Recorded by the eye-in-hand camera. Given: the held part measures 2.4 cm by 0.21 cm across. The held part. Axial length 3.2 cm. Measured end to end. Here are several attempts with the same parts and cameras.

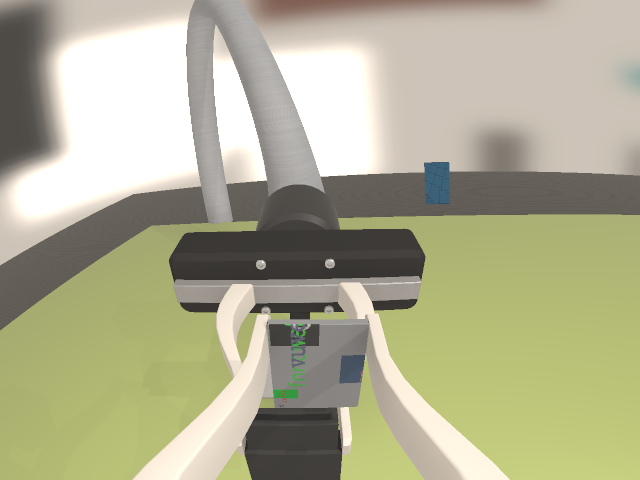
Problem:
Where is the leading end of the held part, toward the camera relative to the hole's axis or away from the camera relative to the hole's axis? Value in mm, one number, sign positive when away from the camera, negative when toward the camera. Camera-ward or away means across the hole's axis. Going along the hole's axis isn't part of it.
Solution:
-3.0

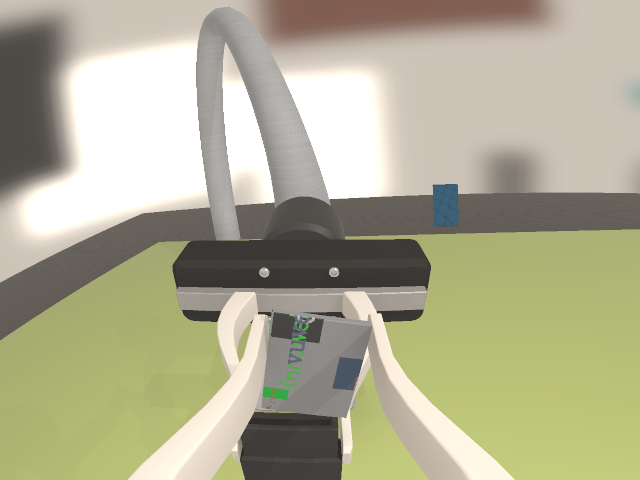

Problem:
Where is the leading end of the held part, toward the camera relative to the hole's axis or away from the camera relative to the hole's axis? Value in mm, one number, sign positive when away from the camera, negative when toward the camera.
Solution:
-2.7

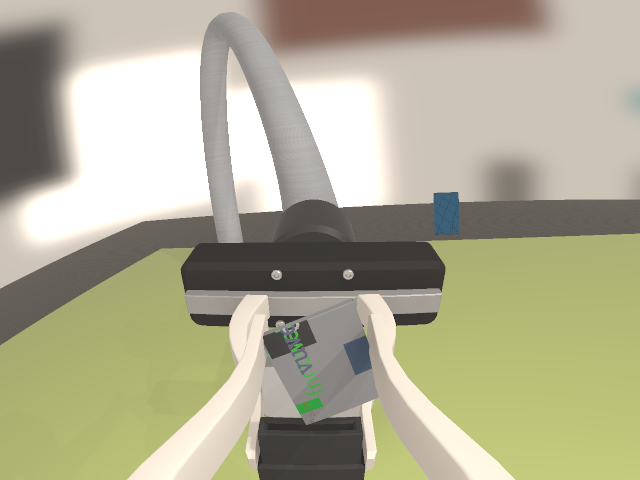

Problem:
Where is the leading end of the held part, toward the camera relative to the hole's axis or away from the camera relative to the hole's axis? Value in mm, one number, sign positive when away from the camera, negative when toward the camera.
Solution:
+2.4

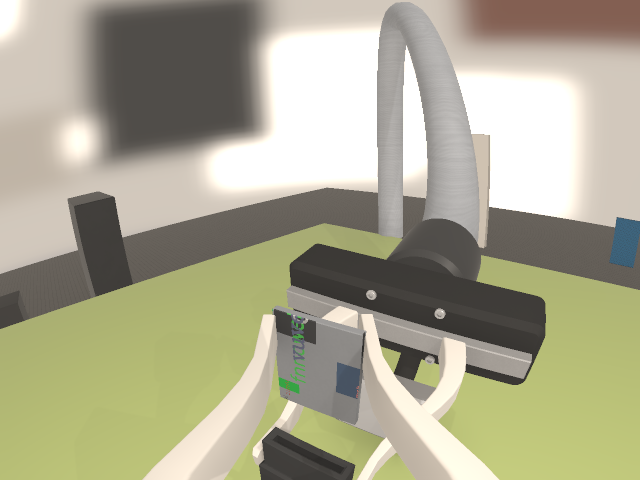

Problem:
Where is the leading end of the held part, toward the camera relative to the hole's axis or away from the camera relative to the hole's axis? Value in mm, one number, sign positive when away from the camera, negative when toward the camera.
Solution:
+4.7

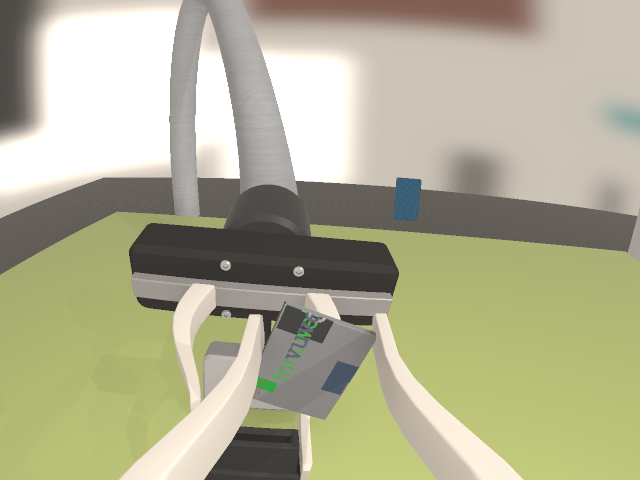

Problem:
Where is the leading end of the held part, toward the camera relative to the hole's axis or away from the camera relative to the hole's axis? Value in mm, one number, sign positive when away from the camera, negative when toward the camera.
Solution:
+5.3

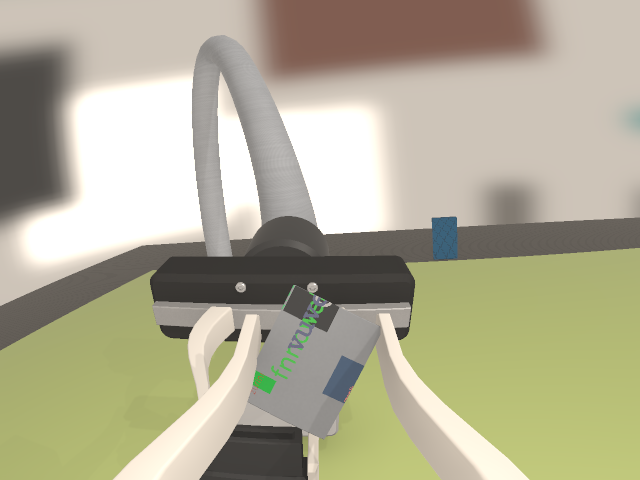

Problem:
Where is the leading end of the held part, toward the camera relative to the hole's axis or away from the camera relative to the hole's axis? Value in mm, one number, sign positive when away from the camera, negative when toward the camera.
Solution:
-5.0

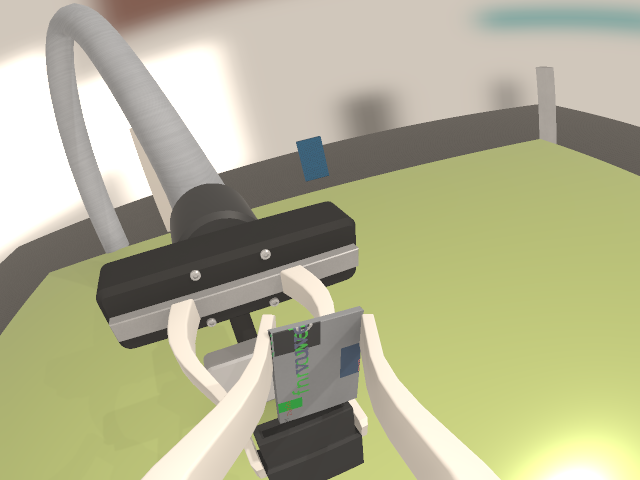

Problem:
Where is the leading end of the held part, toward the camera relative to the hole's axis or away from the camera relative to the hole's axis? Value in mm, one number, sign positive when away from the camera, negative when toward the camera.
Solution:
+0.8

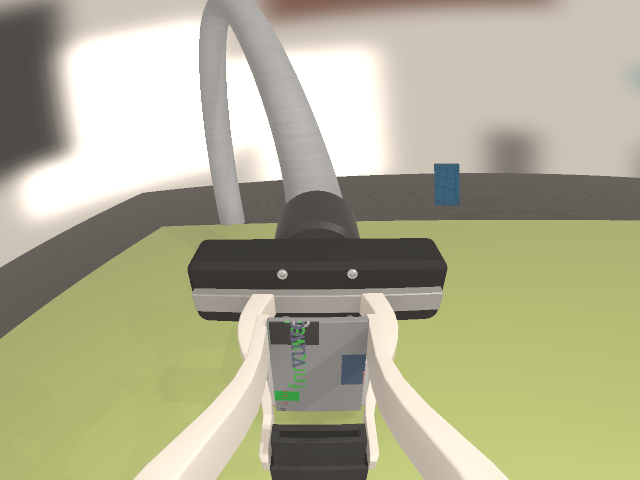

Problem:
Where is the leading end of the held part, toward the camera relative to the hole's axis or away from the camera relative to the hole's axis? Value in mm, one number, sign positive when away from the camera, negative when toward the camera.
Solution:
0.0
